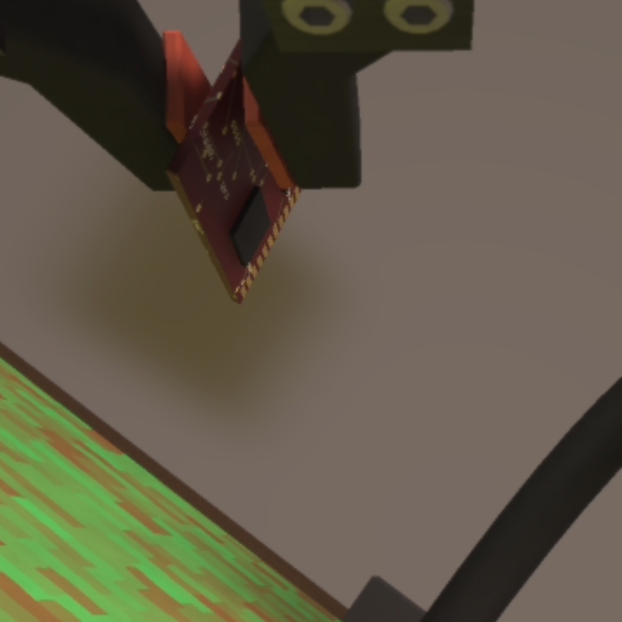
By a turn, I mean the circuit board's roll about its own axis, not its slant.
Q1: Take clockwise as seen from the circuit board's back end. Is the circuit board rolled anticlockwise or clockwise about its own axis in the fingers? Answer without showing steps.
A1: Clockwise
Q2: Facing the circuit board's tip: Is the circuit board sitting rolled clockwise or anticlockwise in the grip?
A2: Anticlockwise
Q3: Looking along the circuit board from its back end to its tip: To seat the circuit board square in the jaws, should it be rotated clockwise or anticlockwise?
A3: Anticlockwise
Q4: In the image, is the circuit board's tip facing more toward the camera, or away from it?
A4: Away
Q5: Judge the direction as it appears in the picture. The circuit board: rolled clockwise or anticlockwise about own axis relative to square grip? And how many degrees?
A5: 28° clockwise
